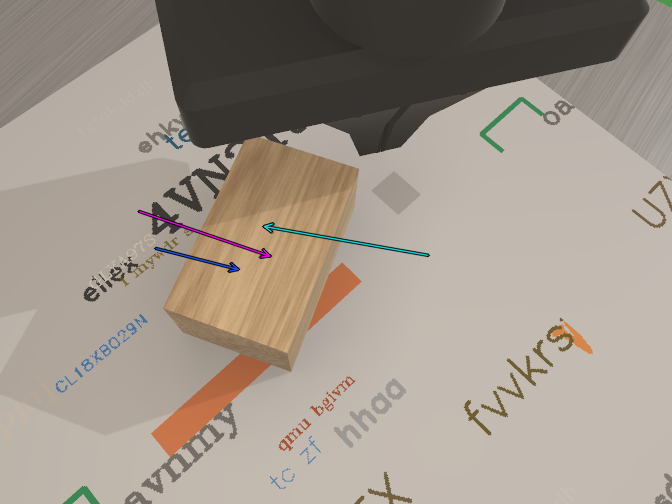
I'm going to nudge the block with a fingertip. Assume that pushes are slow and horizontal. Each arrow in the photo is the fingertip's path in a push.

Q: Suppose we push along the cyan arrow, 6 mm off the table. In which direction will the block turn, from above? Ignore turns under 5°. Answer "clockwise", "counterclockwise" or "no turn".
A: counterclockwise
